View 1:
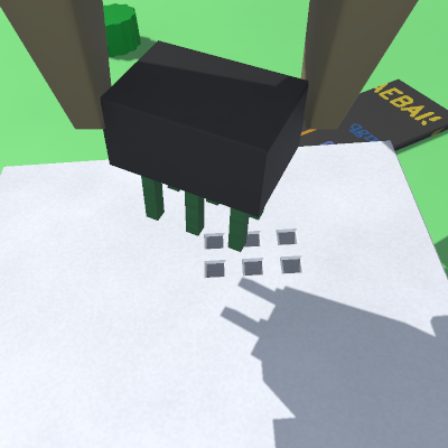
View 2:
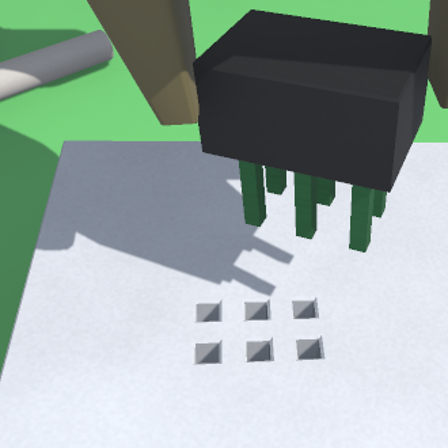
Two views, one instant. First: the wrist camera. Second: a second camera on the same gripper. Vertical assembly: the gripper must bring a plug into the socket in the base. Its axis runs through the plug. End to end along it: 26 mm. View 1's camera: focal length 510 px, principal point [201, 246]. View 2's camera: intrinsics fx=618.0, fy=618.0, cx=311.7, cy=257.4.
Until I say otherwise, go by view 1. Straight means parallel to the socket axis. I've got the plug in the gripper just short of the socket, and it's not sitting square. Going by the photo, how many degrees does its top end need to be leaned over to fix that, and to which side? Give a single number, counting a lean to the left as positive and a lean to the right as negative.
4.7°

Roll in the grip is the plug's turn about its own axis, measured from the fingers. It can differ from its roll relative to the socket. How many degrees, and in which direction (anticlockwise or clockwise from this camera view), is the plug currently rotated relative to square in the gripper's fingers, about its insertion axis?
26.2°, clockwise

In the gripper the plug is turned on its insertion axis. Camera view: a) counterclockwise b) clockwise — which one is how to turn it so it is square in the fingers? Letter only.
a

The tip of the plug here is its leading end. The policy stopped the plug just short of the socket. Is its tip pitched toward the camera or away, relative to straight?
Its tip is pitched away from the camera.

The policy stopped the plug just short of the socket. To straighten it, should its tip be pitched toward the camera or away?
Its tip should be pitched toward the camera.

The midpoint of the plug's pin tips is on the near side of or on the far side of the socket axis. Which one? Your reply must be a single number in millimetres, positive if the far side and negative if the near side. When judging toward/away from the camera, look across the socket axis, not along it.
-7

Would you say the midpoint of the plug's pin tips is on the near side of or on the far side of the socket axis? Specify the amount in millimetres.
7 mm to the near side

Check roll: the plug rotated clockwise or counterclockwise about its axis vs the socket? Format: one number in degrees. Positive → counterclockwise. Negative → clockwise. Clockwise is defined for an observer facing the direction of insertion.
-26.4

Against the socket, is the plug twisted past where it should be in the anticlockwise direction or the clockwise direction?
clockwise
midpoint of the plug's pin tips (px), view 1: [205, 213]
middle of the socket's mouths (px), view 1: [252, 252]
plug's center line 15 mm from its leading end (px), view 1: [205, 149]
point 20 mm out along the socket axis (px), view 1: [251, 180]
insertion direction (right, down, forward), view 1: [0.08, 0.67, 0.74]
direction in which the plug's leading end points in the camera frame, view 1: [0.00, 0.62, 0.78]
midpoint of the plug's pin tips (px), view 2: [316, 215]
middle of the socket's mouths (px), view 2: [257, 328]
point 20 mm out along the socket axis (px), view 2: [259, 242]
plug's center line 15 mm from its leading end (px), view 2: [315, 128]
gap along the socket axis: 19 mm
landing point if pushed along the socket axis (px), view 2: [306, 295]
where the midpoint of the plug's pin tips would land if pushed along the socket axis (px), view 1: [212, 278]

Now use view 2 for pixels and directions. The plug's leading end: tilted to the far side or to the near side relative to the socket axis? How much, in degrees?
3.4° to the near side

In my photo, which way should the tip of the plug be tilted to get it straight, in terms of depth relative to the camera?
Away from the camera
